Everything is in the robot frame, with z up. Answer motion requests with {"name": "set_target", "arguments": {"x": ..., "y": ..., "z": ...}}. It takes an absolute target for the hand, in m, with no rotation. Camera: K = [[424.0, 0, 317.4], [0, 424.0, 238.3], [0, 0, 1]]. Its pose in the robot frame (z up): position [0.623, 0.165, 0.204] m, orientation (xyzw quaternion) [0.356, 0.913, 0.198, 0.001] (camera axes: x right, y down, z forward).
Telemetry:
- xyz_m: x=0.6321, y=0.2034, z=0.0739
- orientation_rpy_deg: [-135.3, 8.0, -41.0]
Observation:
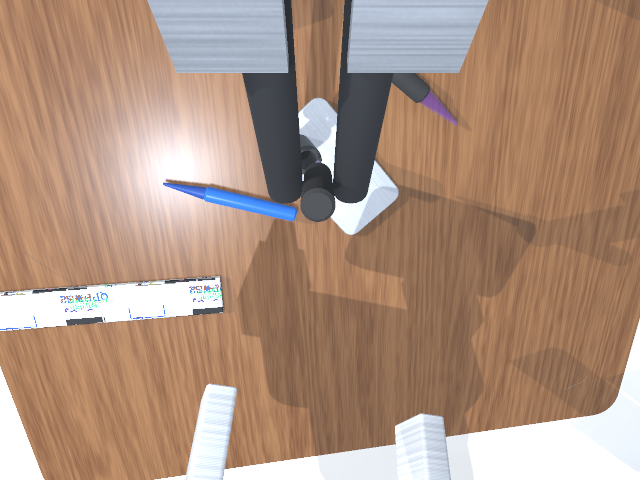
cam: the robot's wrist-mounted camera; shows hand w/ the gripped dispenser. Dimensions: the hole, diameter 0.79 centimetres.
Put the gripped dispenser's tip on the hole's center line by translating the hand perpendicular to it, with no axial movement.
{"name": "set_target", "arguments": {"x": 0.6349, "y": 0.2011, "z": 0.0739}}
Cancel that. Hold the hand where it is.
{"name": "set_target", "arguments": {"x": 0.6321, "y": 0.2034, "z": 0.0739}}
